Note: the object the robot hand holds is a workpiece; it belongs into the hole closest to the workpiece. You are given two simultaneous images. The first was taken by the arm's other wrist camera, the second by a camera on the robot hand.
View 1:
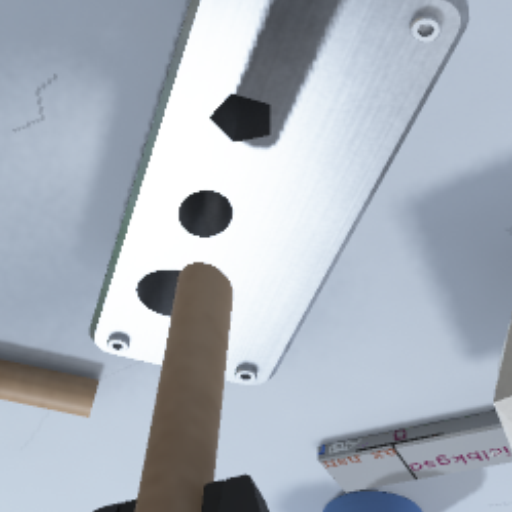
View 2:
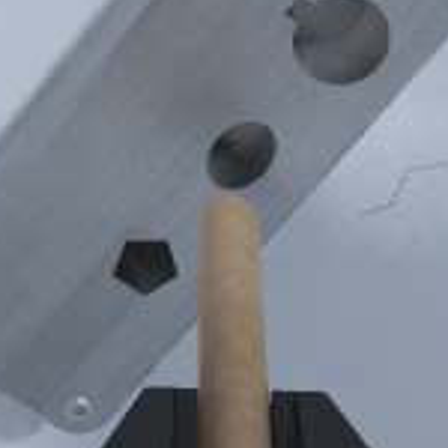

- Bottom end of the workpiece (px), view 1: [205, 288]
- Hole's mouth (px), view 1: [205, 214]
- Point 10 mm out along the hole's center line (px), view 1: [195, 266]
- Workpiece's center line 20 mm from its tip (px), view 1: [187, 413]
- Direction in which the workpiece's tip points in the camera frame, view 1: [0.00, -0.48, 0.88]
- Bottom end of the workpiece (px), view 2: [229, 228]
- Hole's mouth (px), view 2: [241, 156]
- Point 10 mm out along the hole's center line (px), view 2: [250, 192]
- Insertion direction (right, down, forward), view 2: [-0.05, -0.31, 0.95]
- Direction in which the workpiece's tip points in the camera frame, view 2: [0.04, -0.41, 0.91]
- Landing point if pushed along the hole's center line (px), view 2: [216, 168]
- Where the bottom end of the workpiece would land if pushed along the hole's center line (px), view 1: [221, 202]
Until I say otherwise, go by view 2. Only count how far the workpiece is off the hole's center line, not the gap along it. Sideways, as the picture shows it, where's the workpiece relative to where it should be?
Too far left
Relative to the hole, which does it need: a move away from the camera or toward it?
toward
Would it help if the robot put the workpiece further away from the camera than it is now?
No
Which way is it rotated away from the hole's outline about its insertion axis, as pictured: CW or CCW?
CCW
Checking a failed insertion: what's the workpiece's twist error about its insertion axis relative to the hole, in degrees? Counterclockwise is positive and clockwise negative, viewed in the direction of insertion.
38°
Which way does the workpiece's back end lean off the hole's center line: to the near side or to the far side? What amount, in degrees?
5 deg to the far side
